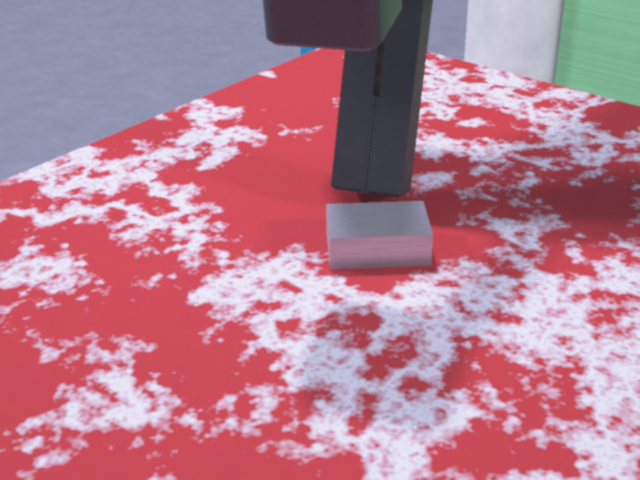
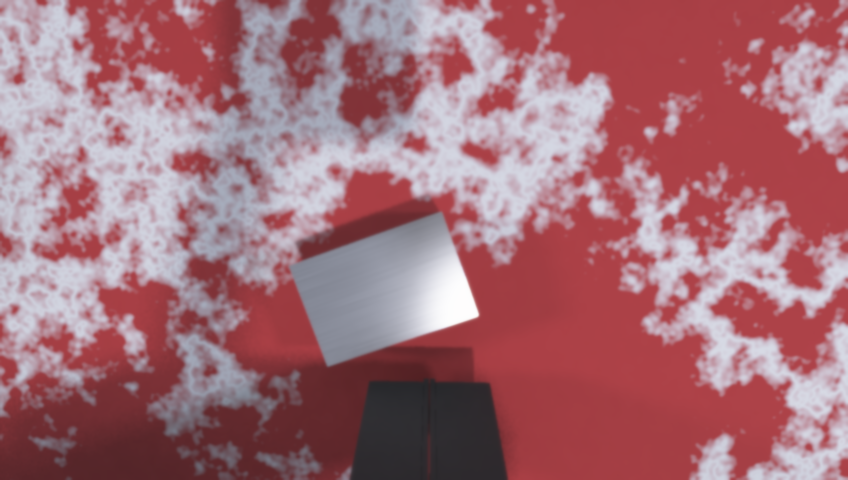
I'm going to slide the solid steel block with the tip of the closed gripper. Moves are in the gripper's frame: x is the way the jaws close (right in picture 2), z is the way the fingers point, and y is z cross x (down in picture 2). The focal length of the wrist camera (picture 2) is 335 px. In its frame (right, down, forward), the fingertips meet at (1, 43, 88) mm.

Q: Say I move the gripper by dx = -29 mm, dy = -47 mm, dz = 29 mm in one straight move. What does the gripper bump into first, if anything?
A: The solid steel block

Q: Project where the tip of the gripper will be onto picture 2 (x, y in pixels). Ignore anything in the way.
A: (325, 196)

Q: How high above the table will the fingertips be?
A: -1 mm
